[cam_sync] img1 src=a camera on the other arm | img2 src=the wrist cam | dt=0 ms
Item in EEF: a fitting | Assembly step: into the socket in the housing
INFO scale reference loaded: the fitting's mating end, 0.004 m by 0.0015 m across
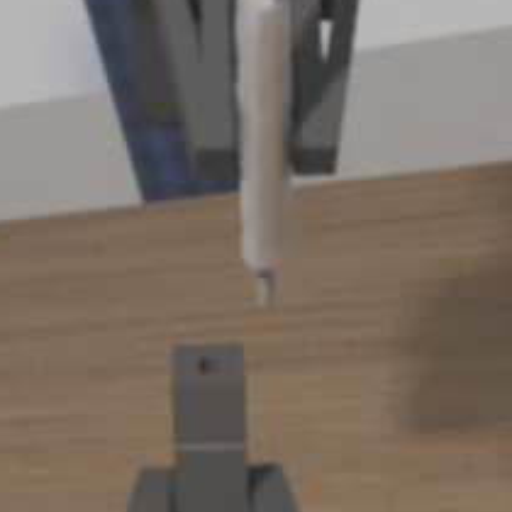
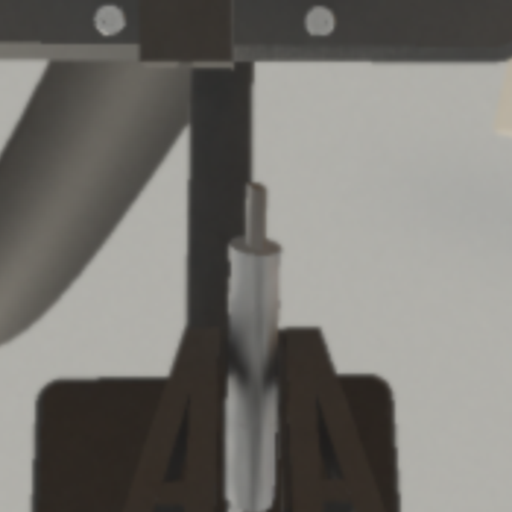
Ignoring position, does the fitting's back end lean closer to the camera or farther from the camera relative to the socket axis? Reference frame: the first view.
Closer

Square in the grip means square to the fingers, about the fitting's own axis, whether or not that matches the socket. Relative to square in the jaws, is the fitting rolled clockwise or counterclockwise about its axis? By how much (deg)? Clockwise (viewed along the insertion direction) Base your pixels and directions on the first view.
Unclear from this view: probably between 37° clockwise and 6° clockwise. A closer look or another angle would help.

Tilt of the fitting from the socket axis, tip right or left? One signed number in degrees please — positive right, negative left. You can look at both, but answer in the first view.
+1

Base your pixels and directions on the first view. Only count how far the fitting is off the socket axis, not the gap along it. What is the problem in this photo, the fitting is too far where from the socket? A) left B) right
B

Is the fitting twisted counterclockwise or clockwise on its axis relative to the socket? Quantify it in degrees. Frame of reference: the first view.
Unclear from this view: probably between 30° clockwise and 1° counterclockwise. A closer look or another angle would help.

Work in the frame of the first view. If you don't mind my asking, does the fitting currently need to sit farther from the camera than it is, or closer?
farther

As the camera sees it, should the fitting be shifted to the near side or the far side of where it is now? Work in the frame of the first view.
the far side
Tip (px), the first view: (267, 297)
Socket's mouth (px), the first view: (208, 364)
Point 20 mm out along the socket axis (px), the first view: (204, 197)
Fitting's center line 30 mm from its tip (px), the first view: (264, 19)
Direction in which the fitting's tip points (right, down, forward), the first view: [0.02, 0.81, 0.59]
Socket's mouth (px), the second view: (188, 65)
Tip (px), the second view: (257, 186)
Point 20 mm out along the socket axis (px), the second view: (188, 281)
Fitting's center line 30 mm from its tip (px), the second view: (249, 475)
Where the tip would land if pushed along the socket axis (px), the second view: (257, 69)
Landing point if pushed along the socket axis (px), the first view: (267, 392)
